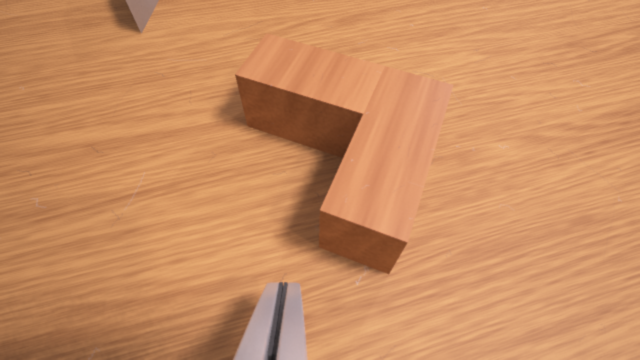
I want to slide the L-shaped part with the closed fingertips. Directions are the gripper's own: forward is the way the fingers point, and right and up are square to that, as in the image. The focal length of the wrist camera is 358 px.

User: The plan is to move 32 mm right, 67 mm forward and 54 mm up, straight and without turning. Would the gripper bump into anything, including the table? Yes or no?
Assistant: Yes
